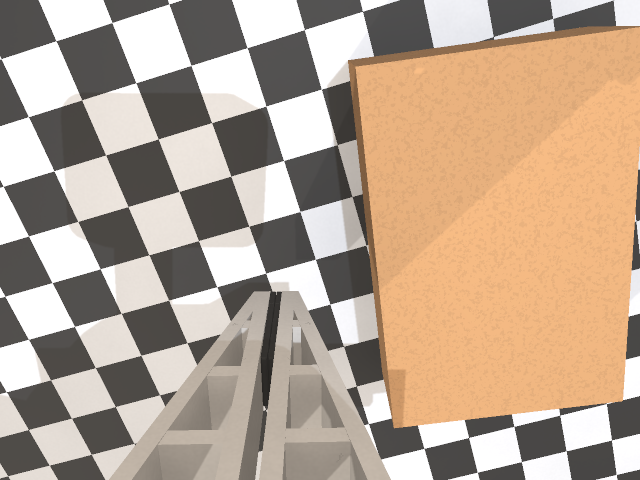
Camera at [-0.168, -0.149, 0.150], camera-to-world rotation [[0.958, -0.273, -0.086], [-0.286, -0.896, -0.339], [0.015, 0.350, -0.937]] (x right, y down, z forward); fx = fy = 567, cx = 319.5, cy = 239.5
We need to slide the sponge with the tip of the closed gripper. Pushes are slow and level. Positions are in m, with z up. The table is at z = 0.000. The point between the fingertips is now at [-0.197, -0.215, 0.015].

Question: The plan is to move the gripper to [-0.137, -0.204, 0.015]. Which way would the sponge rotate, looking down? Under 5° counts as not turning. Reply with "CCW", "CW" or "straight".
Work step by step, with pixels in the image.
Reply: The push goes from [277, 312] to [489, 213].
In the image, it goes mostly right.
The center of mass is at [488, 234].
The push's line passes above the center of mass.
Pushing right, above the center of mass, turns it clockwise.
Answer: CW

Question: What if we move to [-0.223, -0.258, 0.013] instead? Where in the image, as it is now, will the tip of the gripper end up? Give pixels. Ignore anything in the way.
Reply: [240, 455]

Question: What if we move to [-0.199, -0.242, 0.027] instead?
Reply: [299, 426]

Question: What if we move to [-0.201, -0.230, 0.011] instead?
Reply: [281, 354]
